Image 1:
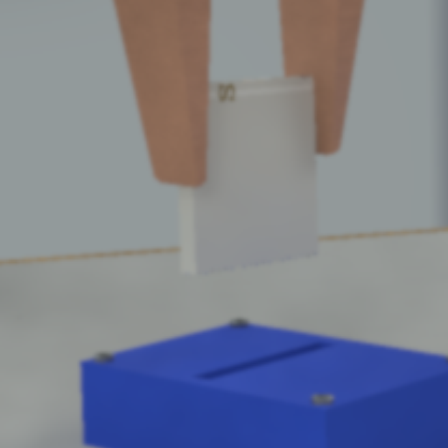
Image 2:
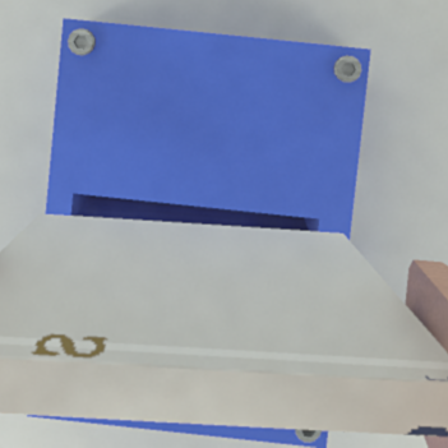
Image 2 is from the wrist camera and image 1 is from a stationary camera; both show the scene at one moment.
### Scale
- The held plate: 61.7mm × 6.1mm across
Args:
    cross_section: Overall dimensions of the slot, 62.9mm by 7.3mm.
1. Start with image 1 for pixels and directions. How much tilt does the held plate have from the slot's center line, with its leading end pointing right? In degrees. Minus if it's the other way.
0.2

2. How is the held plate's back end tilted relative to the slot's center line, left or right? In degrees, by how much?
Left, 0.2°

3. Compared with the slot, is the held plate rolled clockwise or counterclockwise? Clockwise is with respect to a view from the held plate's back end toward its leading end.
Counterclockwise

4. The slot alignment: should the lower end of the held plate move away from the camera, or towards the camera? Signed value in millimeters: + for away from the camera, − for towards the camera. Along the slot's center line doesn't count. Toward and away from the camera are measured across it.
-4

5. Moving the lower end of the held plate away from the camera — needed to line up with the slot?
No

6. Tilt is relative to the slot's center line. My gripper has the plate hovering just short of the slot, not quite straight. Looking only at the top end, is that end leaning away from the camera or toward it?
Away from the camera.

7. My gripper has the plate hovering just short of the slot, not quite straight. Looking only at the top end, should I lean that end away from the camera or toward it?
Toward the camera.
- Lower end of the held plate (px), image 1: x=251, y=263
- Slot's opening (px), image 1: x=266, y=360
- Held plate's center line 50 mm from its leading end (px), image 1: x=247, y=110
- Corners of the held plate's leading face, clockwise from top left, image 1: x=181, y=273, x=304, y=253, x=318, y=254, x=195, y=274
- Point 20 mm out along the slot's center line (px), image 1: x=265, y=299
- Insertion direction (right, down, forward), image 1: [0.04, 0.99, 0.14]
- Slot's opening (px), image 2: x=194, y=220
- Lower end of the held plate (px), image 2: x=191, y=238
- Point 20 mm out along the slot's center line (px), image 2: x=190, y=246
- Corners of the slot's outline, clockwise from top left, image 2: x=72, y=193, x=319, y=218, x=316, y=247, x=70, y=221
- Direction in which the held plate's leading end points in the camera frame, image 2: [-0.03, 0.00, 1.00]
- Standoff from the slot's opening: 31 mm
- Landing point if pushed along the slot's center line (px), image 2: x=198, y=198
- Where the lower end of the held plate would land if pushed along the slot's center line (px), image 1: x=254, y=357

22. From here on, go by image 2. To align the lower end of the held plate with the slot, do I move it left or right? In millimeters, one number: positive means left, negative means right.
0

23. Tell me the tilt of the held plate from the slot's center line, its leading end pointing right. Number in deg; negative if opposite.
-2.3

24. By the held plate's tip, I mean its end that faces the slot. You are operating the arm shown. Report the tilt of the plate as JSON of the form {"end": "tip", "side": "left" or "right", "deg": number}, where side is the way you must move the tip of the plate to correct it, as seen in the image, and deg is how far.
{"end": "tip", "side": "right", "deg": 2.3}
